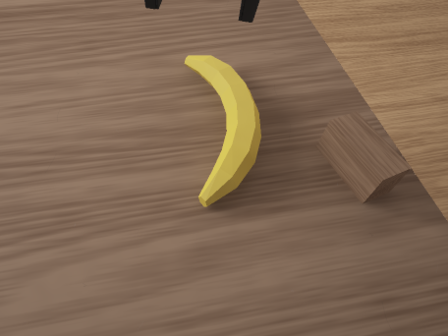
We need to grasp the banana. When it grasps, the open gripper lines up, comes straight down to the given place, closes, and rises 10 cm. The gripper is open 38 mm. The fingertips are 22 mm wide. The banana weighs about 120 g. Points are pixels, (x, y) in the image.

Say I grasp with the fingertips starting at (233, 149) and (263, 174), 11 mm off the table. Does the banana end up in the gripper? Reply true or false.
false
